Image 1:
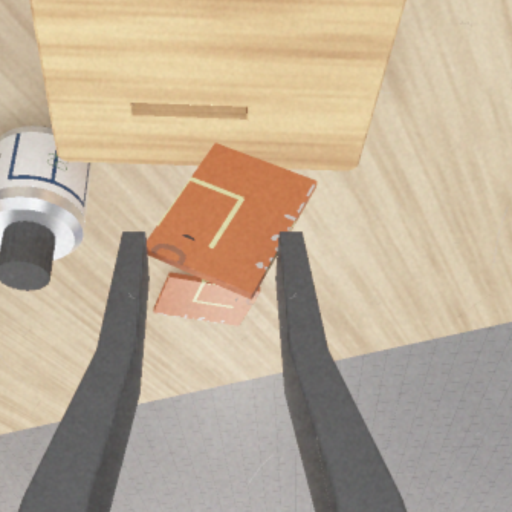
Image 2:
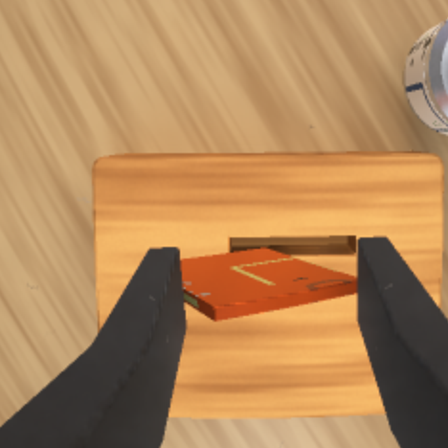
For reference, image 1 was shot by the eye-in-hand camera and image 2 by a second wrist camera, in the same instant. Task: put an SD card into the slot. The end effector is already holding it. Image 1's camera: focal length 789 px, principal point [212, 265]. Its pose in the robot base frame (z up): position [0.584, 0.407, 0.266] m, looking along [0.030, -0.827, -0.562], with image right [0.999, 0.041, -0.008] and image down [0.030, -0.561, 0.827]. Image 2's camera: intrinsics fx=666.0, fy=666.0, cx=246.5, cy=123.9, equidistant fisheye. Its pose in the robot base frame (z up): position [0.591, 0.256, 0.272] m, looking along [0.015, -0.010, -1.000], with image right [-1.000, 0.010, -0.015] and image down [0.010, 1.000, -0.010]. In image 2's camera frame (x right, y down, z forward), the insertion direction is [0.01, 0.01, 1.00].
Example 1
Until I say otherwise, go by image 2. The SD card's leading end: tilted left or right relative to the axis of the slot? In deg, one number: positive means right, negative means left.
-27
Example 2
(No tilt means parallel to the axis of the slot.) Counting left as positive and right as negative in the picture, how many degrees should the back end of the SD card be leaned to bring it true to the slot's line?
27°
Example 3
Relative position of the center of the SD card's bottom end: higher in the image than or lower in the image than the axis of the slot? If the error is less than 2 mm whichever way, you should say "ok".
ok
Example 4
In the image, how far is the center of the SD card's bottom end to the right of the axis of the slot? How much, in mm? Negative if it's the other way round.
-16.6
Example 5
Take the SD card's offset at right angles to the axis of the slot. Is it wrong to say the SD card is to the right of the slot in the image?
Yes
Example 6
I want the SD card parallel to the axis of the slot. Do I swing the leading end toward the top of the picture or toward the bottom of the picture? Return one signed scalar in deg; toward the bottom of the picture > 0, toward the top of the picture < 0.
0
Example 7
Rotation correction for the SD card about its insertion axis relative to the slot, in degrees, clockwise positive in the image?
+2
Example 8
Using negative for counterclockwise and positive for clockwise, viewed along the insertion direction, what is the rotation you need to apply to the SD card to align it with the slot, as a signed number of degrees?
+2°
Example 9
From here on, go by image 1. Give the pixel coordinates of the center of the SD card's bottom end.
[265, 164]
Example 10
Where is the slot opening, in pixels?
[189, 112]
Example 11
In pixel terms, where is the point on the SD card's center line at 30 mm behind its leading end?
[200, 265]
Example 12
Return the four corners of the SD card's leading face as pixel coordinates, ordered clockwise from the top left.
[215, 141], [317, 180], [316, 186], [215, 148]
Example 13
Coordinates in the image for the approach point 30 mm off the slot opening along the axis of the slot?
[186, 218]
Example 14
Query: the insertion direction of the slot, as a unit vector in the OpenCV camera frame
[0.01, -0.83, 0.56]
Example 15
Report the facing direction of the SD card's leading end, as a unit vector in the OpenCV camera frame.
[0.46, -0.72, 0.52]
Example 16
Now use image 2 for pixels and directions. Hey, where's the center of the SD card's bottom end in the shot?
[206, 261]
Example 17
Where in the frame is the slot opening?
[293, 246]
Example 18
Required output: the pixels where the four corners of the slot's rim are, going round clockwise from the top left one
[229, 237], [355, 235], [355, 254], [229, 256]
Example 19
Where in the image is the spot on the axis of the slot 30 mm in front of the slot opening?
[303, 278]
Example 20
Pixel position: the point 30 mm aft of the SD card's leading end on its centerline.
[286, 297]
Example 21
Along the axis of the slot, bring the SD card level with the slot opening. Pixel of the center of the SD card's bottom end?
[211, 247]
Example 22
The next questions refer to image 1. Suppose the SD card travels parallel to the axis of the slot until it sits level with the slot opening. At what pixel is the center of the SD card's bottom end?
[263, 114]
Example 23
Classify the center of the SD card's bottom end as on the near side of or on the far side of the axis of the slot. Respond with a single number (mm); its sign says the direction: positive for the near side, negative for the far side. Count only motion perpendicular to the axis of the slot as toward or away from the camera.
-0.9
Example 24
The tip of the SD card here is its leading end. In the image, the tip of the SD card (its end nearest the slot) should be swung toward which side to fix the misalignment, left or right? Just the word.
left
